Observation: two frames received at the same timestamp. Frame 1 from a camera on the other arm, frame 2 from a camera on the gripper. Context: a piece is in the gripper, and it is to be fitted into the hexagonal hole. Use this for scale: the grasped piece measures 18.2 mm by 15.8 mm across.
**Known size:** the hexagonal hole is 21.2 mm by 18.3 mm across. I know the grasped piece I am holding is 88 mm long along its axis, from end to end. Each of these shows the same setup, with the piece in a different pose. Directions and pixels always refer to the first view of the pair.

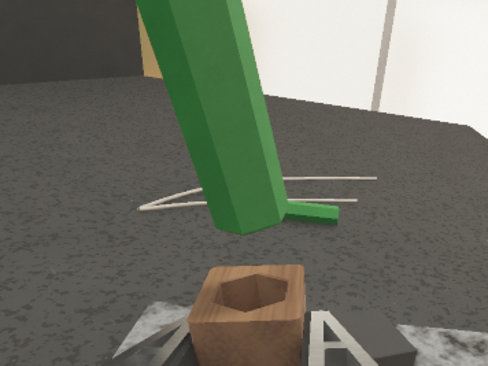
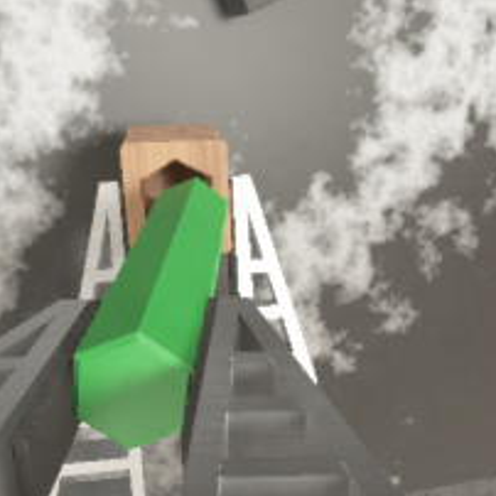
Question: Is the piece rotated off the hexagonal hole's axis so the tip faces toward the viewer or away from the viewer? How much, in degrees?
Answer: 2.4 degrees away
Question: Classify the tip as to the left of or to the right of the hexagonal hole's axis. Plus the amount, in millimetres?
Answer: 3 mm right
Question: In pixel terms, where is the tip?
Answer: (254, 220)
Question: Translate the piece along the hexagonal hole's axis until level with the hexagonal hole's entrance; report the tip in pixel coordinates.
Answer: (262, 289)

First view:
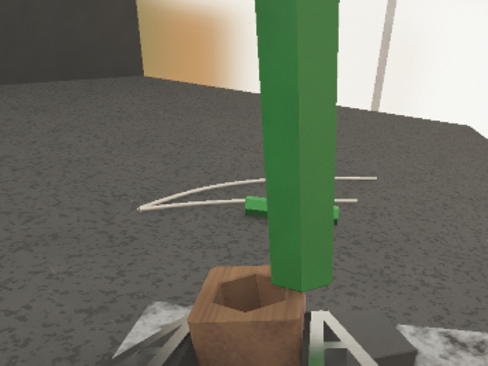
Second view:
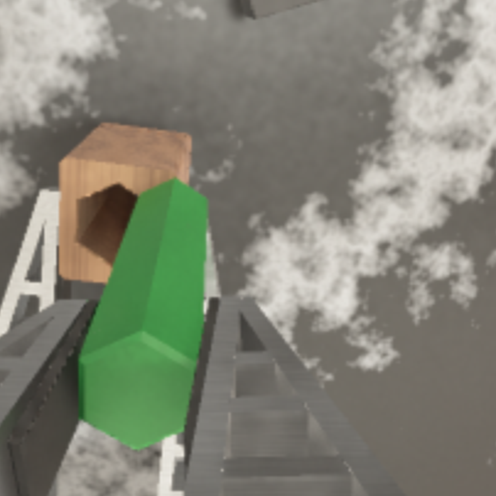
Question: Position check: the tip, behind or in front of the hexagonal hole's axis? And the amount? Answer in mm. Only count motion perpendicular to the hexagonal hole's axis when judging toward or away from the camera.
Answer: 3 mm behind
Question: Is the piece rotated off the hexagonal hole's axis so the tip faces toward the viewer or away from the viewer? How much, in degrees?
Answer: 0.5 degrees toward
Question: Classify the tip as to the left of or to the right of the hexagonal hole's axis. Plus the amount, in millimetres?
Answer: 14 mm right
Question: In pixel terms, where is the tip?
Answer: (302, 278)
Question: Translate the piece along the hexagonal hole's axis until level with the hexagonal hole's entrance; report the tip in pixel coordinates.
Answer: (302, 280)

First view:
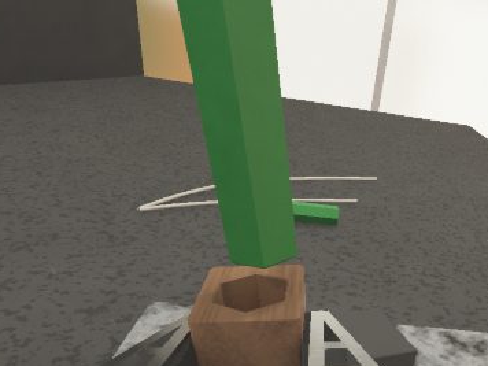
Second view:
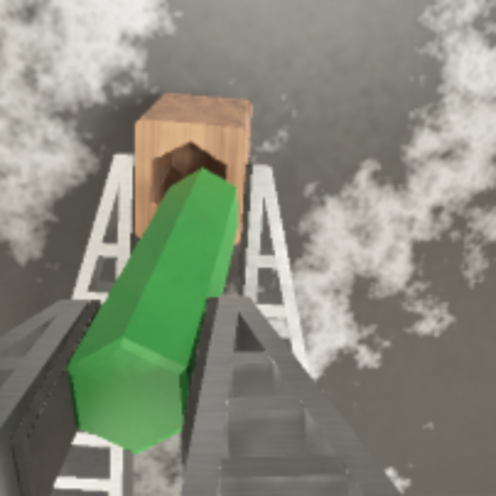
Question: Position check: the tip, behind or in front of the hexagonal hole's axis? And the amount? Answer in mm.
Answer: 3 mm in front
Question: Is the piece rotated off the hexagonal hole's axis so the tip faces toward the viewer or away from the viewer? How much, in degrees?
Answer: 1.4 degrees away
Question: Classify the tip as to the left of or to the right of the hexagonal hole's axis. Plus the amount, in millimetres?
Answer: 5 mm right
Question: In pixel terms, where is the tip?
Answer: (264, 253)
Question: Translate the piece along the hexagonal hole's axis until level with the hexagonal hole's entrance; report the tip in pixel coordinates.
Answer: (269, 293)
